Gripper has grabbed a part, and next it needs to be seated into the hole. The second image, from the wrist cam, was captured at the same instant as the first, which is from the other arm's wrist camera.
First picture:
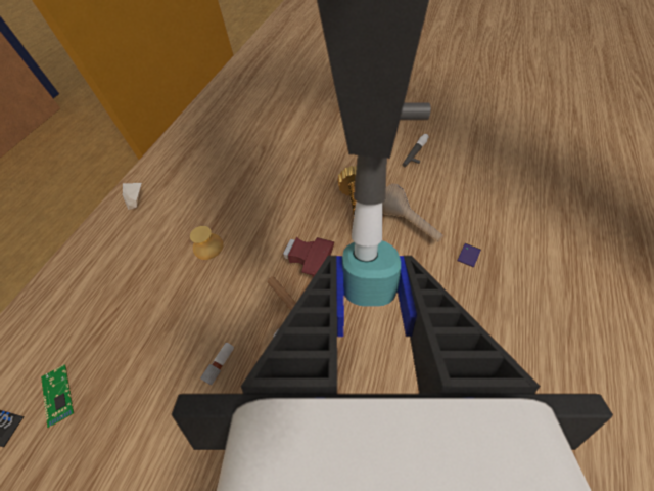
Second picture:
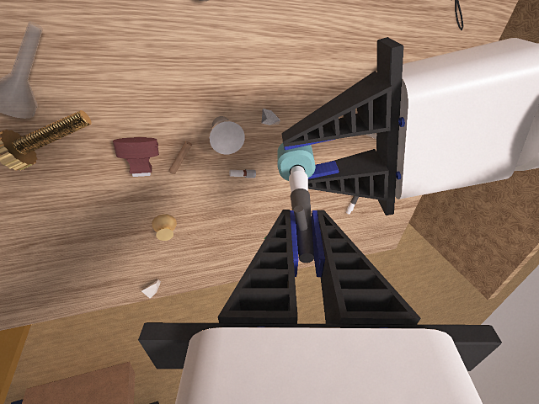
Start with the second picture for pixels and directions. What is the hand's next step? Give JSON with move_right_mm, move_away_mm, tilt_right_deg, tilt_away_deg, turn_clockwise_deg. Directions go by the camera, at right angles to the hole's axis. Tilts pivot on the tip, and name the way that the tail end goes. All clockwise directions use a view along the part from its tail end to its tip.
{"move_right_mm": -0.2, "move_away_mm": 0.1, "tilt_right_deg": 0, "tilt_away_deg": 0, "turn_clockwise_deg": 0}
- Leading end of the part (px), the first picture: (365, 253)
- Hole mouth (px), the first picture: (365, 254)
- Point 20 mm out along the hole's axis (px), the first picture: (368, 206)
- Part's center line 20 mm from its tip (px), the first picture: (368, 206)
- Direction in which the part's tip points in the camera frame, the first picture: [0.00, 0.80, 0.61]
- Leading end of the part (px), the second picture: (297, 171)
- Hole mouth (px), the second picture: (297, 171)
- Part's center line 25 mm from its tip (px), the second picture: (300, 197)
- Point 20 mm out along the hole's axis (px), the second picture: (299, 191)
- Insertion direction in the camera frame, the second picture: [0.00, -0.64, 0.77]
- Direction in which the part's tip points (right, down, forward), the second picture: [0.00, -0.64, 0.77]
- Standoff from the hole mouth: 0.2 mm
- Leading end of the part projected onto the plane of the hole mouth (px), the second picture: (297, 171)
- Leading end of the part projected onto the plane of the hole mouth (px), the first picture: (365, 254)
